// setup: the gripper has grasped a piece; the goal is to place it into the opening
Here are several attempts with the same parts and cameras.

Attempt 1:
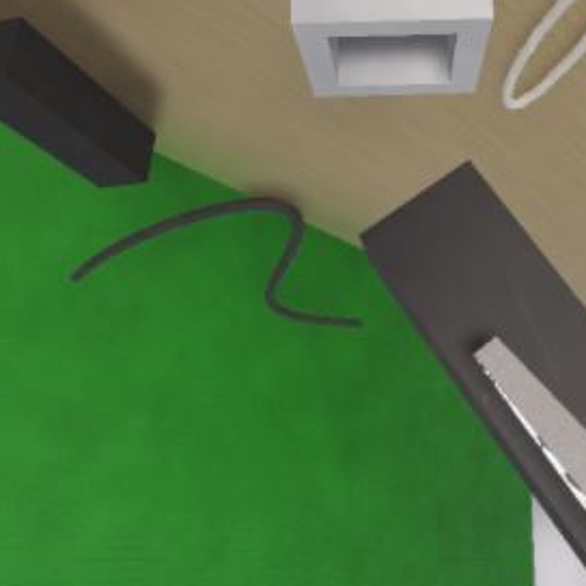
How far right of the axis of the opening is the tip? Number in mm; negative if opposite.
3.3
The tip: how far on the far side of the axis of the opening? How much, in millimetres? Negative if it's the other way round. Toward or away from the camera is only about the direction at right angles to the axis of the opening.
0.3
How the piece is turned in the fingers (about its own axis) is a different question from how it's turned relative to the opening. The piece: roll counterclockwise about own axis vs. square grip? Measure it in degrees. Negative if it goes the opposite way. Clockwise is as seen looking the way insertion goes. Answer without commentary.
-1.2
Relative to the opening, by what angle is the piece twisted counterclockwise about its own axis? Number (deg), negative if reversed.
0.0
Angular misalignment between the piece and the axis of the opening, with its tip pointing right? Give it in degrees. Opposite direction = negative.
-34.1
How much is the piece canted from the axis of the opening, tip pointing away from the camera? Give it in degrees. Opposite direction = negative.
4.3

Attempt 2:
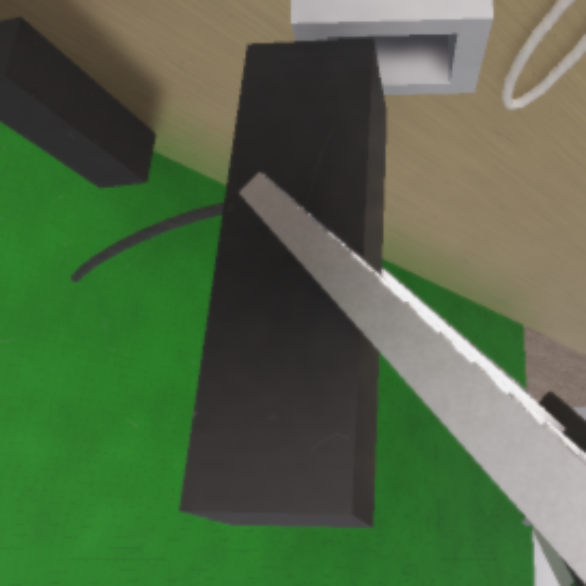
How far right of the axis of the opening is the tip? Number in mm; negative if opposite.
-13.2
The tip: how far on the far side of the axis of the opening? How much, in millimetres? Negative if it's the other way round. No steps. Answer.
0.8
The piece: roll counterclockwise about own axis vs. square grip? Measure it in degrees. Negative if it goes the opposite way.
5.6
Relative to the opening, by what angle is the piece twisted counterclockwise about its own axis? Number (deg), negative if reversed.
4.8
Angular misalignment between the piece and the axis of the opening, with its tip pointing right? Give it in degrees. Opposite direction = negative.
3.0
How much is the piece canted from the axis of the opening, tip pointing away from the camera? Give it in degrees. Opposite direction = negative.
15.2
